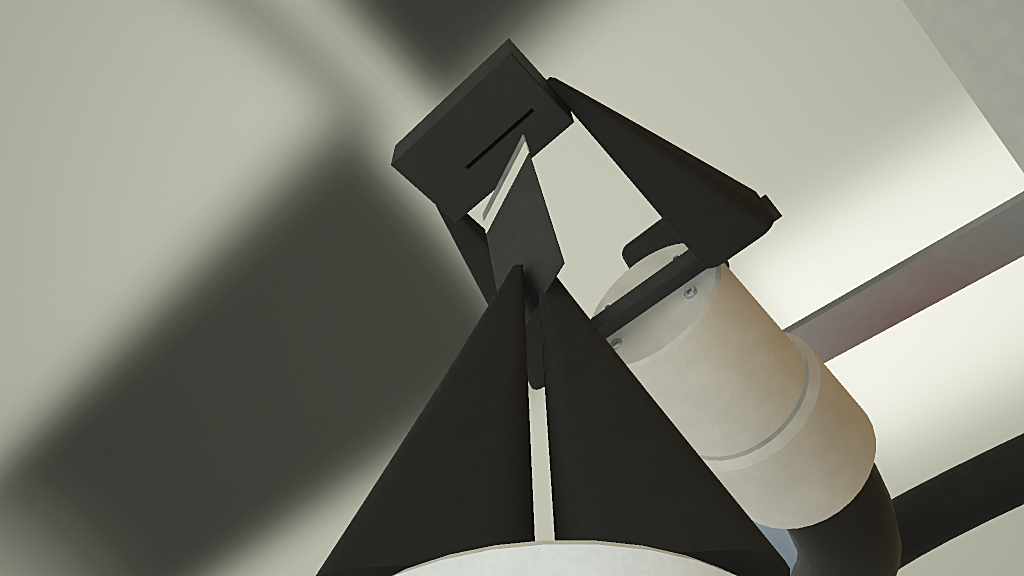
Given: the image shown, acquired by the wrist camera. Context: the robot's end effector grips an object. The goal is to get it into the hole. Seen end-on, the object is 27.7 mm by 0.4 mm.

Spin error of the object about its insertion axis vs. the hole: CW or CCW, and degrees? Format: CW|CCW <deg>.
CCW 23

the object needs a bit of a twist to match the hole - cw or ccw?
cw

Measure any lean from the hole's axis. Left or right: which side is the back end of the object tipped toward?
Right

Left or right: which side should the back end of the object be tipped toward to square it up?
Left

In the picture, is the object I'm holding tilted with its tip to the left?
Yes

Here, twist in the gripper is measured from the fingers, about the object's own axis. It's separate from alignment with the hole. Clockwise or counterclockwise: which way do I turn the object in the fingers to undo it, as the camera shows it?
counterclockwise

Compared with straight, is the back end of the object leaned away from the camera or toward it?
Away from the camera

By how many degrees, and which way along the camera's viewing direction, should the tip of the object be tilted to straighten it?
6° away from the camera
